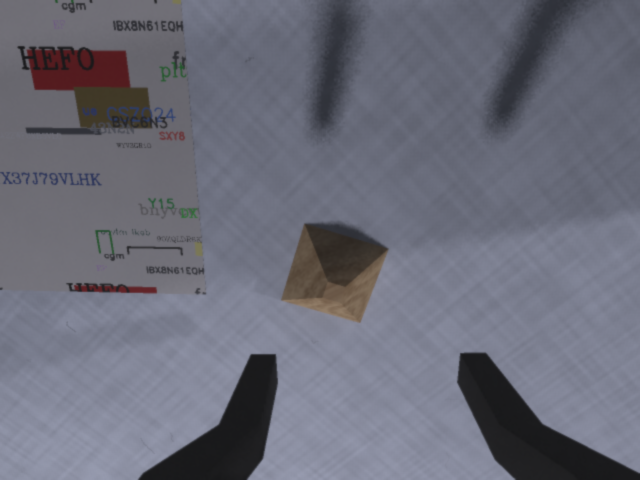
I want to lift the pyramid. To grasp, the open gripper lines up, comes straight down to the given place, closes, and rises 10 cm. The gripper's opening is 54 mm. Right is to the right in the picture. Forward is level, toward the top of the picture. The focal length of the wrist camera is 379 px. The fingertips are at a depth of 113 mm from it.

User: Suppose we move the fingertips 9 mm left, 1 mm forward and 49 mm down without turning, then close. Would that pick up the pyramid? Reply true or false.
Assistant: false

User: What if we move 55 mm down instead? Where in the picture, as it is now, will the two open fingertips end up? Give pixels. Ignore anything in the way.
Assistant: (293, 290) and (417, 288)

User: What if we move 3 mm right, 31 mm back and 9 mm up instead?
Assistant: (287, 474) and (467, 475)

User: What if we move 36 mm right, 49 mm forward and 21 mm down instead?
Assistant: (396, 194) and (572, 191)

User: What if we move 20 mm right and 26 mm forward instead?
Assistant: (344, 291) and (541, 289)

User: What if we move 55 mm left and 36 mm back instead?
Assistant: (116, 457) and (278, 457)

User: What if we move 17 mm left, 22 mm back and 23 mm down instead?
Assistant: (242, 378) and (386, 377)

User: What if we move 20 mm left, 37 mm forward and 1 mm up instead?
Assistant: (197, 252) and (398, 249)

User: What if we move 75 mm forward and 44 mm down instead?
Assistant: (286, 110) and (441, 106)
